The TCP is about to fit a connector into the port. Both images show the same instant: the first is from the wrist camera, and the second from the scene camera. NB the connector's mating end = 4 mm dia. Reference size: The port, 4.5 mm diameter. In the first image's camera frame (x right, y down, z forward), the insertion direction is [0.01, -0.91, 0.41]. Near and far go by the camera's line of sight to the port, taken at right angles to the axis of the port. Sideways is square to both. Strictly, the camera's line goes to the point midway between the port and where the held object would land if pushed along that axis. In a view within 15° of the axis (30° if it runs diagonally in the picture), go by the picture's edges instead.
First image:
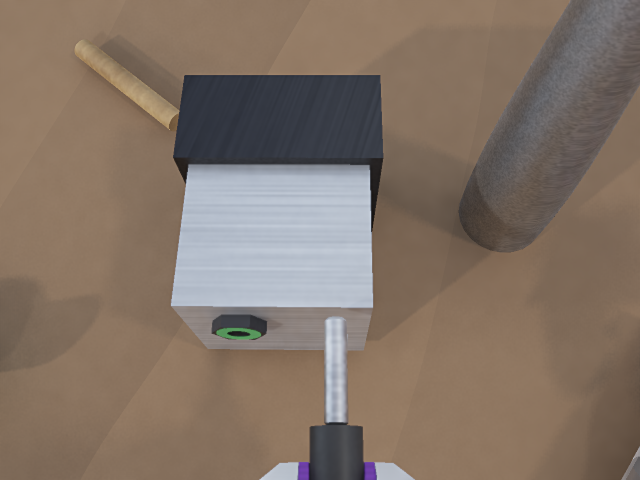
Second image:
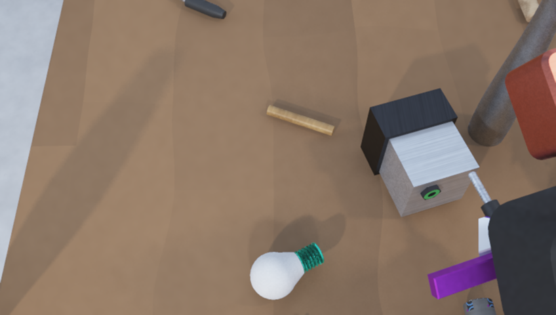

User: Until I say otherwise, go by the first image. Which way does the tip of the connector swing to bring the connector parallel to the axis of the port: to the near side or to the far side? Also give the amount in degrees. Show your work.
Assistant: If it were straight, the connector would be seen about 74° from end-on
It's seen about 76° from end-on
Its tail end leans 76 - 74 = 2° to the far side, so its tip points to the near side
=> 2° to the far side
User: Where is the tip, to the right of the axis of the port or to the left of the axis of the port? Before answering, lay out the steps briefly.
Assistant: Tip at [335, 318], port at [238, 333]
Gap along the axis ≈ 0.2 mm
Pushed straight in, it lands at [335, 317]
Its miss has a component of 95.7 px right
Scale that way ≈ 5.43 px/mm
Offset = 95.7 / 5.43 = 17.6 mm
=> right
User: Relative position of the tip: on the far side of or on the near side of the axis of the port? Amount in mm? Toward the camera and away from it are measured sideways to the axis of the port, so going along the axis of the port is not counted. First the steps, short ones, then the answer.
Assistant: The first image: tip at [335, 318], port at [238, 333]
The second image: tip at [471, 173], port at [431, 194]
Let g be the gap along the axis, d the offset away from the first image's camera, and s the offset to the right in the first image
s ≈ 17.6 mm
In the first image it looks -3.5 mm out along the axis: 0.97 g + 0.25 d - 0.02 s = -3.5
In the second image it looks 22.0 mm across the axis (right is positive): -0.49 d + 0.87 s = 22.0
Solving: g = 0.3 mm, d = -13.6 mm
=> 13.6 mm to the near side
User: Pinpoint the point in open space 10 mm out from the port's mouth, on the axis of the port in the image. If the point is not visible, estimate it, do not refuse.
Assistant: [235, 386]
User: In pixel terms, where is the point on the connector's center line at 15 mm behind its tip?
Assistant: [336, 407]
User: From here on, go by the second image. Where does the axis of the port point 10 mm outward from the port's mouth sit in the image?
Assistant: [440, 211]
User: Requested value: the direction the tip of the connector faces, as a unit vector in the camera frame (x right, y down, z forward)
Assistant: [-0.33, -0.82, 0.46]
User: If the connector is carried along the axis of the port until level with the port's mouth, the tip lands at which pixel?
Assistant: [471, 172]
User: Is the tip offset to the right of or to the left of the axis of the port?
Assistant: right
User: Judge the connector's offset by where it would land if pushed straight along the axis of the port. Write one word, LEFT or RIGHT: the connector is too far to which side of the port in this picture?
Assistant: RIGHT
